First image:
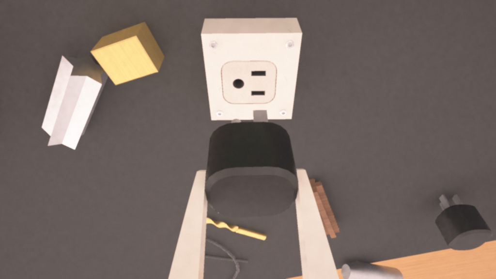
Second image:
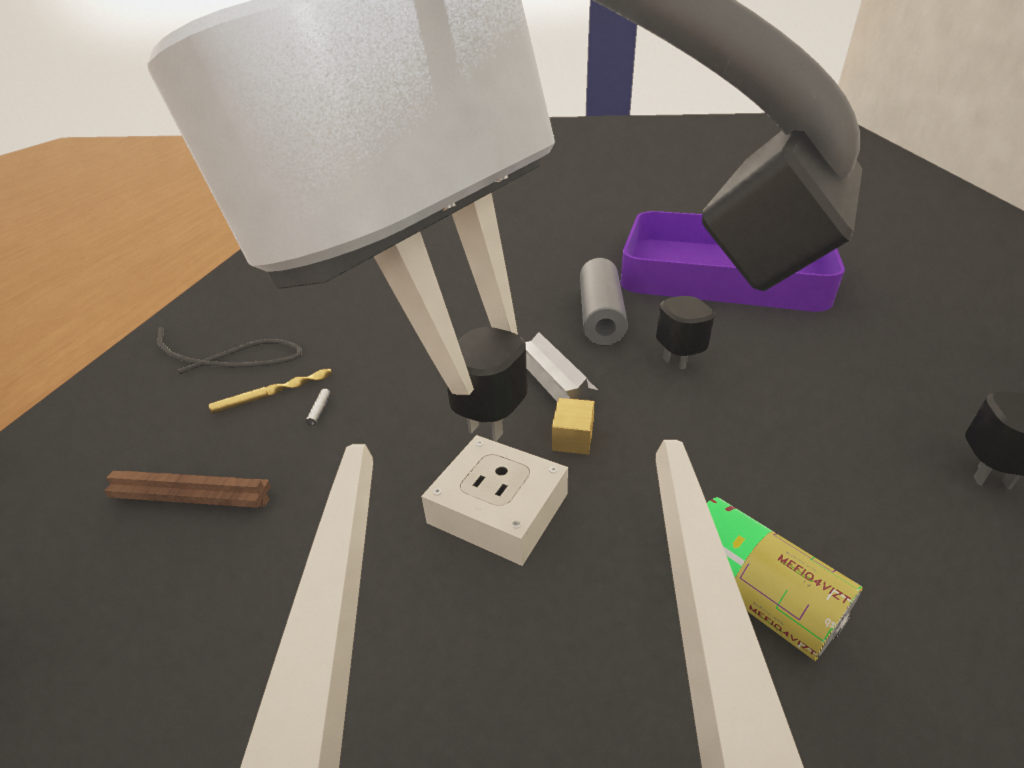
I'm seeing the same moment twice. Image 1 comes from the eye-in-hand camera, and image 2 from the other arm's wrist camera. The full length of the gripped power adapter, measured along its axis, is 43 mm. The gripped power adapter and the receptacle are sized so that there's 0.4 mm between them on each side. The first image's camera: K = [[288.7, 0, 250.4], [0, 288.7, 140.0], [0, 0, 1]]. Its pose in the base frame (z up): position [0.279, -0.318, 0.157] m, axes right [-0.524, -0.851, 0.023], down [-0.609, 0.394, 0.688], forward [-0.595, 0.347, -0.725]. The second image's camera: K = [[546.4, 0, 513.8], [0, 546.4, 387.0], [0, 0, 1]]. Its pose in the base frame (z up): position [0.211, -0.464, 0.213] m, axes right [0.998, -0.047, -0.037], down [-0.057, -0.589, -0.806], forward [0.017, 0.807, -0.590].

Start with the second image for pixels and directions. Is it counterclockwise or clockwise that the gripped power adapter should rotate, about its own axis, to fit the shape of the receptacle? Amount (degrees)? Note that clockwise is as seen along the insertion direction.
0°

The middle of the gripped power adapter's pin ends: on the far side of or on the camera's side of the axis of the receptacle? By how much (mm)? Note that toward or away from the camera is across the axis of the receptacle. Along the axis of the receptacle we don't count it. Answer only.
Far side, 0.8 mm

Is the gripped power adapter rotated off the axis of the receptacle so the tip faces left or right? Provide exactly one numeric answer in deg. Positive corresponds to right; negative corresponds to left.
0

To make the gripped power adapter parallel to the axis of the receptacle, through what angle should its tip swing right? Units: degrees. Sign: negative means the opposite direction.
0
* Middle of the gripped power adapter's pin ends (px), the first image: (248, 121)
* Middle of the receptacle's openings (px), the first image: (249, 83)
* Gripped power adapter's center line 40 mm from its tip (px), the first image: (251, 190)
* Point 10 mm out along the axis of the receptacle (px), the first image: (249, 93)
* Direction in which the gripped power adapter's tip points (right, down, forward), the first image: [-0.03, -0.69, 0.72]
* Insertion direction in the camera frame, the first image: [-0.02, -0.69, 0.73]
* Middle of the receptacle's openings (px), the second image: (495, 478)
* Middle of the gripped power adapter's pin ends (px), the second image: (491, 426)
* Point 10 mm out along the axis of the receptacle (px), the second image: (494, 463)
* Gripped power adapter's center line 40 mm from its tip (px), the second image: (485, 353)
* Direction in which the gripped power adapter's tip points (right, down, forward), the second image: [0.04, 0.80, 0.60]
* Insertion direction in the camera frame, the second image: [0.04, 0.81, 0.59]
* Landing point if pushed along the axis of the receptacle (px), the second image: (495, 477)
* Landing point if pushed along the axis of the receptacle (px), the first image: (247, 84)
